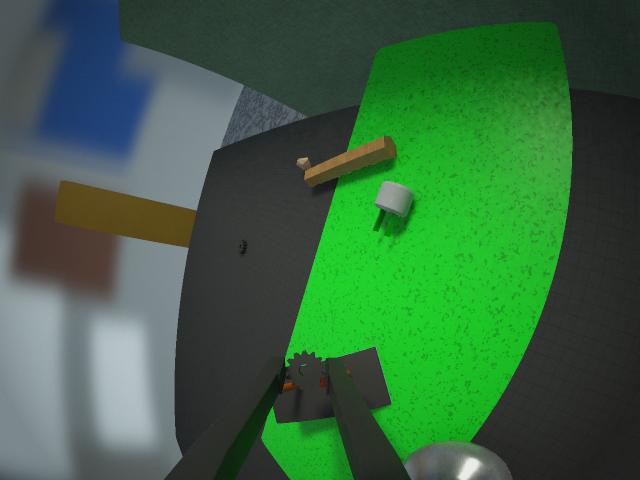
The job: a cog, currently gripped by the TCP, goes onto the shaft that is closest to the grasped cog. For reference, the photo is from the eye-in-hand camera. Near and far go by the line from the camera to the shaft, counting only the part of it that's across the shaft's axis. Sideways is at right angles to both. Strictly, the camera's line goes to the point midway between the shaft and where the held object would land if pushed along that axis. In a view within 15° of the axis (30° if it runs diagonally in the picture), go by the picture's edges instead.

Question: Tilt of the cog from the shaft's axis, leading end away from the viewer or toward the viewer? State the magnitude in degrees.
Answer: Away, 20 degrees
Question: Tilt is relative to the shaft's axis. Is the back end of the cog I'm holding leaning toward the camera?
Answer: Yes.
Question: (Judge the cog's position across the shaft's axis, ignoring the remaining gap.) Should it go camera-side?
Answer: Yes.
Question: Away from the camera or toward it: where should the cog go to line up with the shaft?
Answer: Toward it
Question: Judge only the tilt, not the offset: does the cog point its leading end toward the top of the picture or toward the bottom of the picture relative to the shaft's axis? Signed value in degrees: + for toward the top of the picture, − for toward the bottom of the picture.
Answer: 7
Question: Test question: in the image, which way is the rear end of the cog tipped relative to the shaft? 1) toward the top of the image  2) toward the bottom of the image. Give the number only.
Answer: 2
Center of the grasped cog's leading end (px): [306, 369]
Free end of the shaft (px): [322, 382]
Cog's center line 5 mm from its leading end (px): [305, 370]
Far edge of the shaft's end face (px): [317, 383]
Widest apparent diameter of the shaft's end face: 10 px
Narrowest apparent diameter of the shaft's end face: 10 px
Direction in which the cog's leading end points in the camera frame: [0.01, 0.40, 0.92]
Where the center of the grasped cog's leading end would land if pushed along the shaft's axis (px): [316, 367]
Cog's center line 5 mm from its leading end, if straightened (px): [302, 369]
